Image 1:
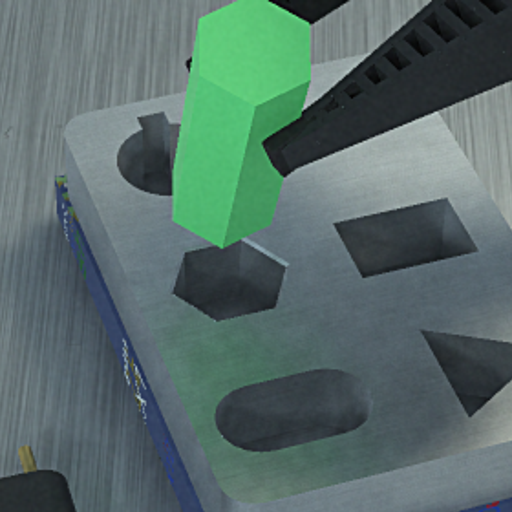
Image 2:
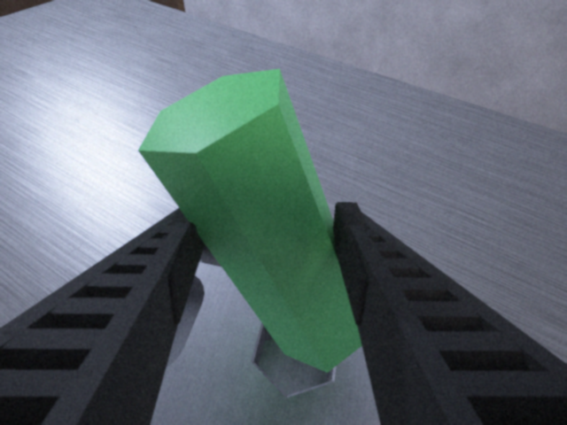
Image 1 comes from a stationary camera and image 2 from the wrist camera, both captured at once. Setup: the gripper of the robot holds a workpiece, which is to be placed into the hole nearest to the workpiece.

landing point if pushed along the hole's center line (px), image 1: (221, 260)
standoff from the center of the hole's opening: 0.0265 m
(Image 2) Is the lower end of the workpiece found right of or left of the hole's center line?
right
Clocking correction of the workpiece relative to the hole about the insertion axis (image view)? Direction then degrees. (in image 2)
CW 13 deg
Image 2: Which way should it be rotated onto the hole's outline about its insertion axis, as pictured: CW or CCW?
CW
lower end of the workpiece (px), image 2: (323, 325)
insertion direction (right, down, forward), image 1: [0.00, 0.67, 0.74]
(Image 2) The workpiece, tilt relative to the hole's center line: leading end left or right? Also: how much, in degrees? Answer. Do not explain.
right, 23 degrees
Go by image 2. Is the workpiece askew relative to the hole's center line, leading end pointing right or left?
right
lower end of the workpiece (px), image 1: (221, 197)
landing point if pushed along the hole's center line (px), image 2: (315, 352)
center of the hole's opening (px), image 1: (229, 277)
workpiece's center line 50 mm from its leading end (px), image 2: (276, 234)
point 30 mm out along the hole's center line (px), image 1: (230, 205)
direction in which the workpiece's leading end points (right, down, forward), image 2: [0.33, 0.70, 0.63]
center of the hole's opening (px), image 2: (296, 347)
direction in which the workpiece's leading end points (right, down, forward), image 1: [-0.09, 0.34, 0.94]
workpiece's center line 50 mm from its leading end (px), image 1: (239, 119)
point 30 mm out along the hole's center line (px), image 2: (302, 315)
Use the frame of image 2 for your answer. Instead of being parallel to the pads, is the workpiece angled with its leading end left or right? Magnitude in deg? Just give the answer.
right, 22 degrees
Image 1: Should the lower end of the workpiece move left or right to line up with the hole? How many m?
right, 0.0026 m
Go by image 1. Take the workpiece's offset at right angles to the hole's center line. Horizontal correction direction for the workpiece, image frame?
right
